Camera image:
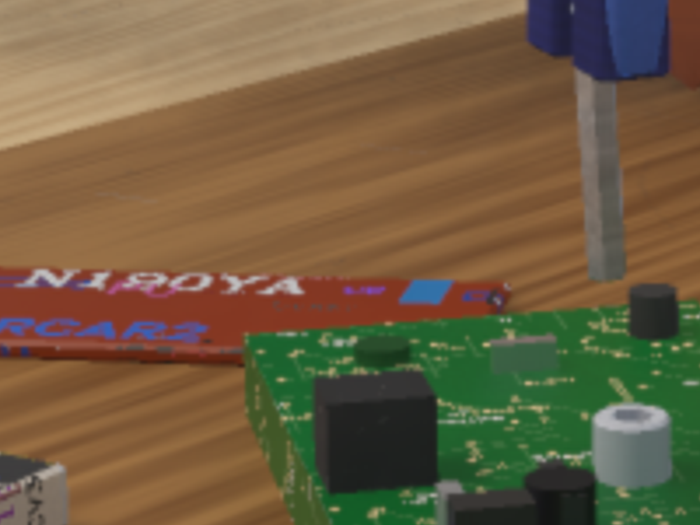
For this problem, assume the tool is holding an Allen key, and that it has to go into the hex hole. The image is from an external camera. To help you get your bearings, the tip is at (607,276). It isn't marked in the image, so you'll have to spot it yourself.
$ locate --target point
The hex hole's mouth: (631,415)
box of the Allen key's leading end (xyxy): [588, 269, 626, 283]

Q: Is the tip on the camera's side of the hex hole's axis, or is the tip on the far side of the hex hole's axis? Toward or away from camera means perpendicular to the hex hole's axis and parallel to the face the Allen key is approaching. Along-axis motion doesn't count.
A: far side
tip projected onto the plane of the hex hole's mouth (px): (609,389)
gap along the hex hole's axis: 11.5 mm

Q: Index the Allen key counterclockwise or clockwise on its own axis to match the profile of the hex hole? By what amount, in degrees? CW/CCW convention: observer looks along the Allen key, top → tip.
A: Hard to tell from this view: somewhere between 40° clockwise and 0°. I'd look again from closer, or from another side.
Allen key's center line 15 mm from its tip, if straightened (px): (605,127)
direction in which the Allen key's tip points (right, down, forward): [0.07, 0.98, 0.18]

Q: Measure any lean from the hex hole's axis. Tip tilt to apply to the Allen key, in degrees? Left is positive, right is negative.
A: +2°

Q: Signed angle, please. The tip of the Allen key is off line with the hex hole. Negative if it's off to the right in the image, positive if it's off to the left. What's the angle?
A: -2°
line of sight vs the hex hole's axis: 72°
